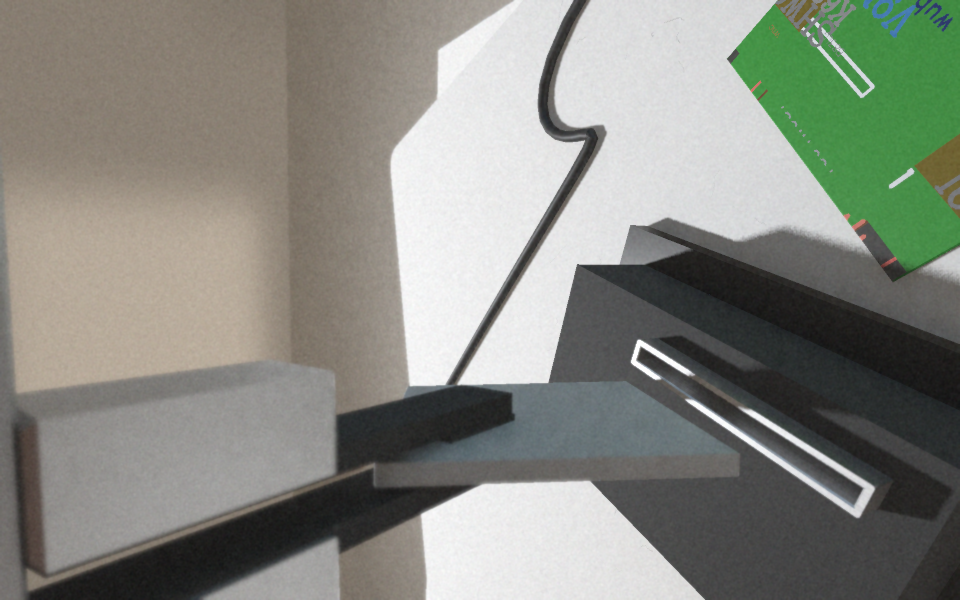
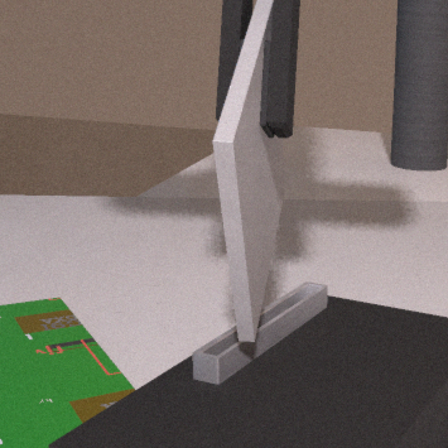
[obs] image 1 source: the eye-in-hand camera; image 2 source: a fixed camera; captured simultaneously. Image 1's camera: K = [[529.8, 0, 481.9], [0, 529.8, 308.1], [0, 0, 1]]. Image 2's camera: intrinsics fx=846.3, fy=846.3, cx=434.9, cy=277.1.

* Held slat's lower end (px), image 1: (669, 416)
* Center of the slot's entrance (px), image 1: (727, 412)
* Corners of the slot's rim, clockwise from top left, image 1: (640, 346), (862, 488), (853, 506), (636, 360)
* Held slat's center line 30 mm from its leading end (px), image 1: (535, 420)
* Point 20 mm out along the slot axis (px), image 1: (668, 424)
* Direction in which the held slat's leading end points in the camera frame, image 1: [1.00, -0.01, 0.05]
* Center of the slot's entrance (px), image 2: (267, 315)
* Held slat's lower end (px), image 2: (264, 258)
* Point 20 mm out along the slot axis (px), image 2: (268, 246)
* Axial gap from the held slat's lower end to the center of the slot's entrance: 17.4 mm
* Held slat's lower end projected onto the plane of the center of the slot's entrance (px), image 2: (263, 317)
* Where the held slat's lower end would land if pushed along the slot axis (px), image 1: (719, 406)

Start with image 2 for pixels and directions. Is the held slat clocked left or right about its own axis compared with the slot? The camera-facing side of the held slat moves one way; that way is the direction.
Right

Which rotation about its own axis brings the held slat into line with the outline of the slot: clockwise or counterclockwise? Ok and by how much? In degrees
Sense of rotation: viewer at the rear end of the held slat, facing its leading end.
Clockwise, 20.2°

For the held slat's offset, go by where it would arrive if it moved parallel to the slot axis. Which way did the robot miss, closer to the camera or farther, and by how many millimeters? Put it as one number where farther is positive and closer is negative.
-2.1 mm

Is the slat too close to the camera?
Yes.

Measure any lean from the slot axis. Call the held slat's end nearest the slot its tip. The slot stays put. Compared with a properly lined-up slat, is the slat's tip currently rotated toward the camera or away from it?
The tip is rotated 26.9° away from the camera.

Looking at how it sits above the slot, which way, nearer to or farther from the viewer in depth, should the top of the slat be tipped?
Away from the viewer

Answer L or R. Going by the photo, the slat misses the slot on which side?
L

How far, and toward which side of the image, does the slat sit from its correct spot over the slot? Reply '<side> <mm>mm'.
left 1.1mm

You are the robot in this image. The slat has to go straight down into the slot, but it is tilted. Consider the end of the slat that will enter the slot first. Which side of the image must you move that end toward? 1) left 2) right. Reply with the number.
1

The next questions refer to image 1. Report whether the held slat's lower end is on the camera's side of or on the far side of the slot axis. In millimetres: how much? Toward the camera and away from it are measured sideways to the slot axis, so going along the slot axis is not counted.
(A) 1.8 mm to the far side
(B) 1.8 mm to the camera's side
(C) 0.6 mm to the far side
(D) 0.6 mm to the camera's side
A

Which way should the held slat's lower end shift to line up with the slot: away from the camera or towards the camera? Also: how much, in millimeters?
Towards, 1.8 mm

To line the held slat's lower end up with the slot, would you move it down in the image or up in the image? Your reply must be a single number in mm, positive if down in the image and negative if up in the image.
1.6

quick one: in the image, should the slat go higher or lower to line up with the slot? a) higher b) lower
b
